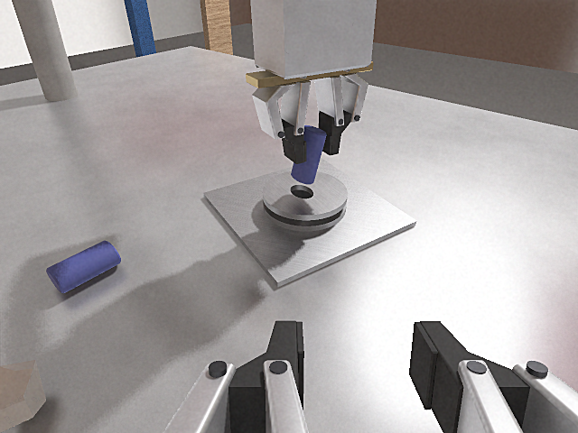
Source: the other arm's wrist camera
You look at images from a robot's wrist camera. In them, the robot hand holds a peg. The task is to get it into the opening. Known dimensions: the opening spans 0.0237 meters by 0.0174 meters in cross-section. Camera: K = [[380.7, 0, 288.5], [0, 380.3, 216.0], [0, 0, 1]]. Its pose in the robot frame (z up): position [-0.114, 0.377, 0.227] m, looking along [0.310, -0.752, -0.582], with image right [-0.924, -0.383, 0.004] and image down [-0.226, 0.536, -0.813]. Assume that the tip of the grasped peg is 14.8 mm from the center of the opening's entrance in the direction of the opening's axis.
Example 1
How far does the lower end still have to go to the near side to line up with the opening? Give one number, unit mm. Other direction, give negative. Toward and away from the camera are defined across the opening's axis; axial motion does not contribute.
-5.2

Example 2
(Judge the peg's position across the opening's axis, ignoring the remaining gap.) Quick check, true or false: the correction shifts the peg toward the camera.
False

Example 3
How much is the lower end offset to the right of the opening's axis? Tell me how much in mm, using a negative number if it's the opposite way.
-0.1

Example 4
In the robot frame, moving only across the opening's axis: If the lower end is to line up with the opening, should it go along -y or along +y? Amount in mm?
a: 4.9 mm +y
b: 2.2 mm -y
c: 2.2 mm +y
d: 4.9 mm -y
d

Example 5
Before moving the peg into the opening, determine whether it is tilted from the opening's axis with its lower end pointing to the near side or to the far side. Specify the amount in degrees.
near side, 11 degrees

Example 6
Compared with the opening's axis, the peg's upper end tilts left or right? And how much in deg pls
right, 12 degrees

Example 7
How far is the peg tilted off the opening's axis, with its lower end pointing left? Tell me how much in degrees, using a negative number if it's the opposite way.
12

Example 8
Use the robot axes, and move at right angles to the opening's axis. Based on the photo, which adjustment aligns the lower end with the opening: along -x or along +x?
+x

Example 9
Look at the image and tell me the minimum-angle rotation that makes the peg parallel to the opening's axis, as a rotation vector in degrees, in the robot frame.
[-14, 8, 0]

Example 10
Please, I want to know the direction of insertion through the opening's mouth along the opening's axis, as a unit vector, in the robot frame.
[0.00, 0.00, -1.00]

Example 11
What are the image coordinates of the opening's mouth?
x=301, y=191

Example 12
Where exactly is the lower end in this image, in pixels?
x=301, y=179

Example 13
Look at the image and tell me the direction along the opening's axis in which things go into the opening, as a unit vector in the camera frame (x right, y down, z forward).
[0.00, 0.81, 0.58]

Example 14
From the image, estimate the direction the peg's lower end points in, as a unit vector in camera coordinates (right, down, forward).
[-0.22, 0.88, 0.42]

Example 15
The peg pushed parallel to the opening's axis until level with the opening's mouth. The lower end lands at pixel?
x=301, y=194

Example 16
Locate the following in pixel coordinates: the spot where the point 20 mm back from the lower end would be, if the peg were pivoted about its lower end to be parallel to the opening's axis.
x=302, y=156
